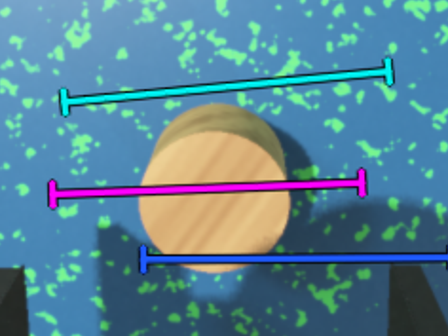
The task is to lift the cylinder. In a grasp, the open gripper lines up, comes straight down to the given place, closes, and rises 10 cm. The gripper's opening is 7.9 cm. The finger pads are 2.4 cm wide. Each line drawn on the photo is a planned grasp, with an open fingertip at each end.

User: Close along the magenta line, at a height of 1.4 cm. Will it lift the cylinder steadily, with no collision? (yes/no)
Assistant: yes
